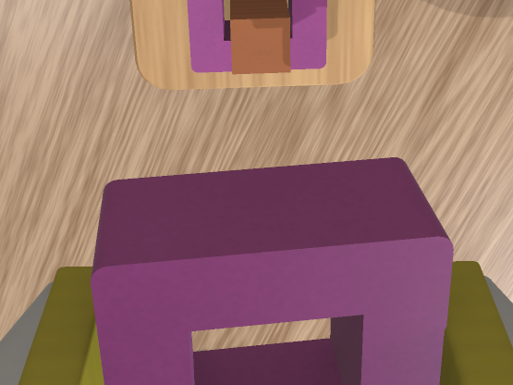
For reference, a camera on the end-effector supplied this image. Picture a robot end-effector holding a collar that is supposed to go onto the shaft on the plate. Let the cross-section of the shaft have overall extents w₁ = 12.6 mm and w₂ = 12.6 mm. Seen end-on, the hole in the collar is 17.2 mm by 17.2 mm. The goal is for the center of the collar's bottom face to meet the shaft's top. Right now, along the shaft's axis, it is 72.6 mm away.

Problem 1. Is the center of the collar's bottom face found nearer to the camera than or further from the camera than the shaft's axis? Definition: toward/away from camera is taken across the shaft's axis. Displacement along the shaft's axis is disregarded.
Further
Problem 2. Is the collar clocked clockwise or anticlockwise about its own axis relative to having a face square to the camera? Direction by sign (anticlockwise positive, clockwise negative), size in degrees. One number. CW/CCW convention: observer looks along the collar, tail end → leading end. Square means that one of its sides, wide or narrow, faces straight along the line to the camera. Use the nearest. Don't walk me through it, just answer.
-7
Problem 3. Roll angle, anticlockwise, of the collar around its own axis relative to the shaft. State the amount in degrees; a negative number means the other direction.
0
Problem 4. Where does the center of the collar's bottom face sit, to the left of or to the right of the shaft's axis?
Left
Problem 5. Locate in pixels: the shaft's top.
x=260, y=46
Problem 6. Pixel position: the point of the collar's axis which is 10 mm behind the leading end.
x=271, y=354
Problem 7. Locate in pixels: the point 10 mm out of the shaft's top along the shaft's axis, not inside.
x=262, y=65
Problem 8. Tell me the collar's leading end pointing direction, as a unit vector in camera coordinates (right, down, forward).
[-0.10, -0.36, 0.93]
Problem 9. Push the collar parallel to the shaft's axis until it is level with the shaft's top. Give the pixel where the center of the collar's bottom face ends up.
x=249, y=51
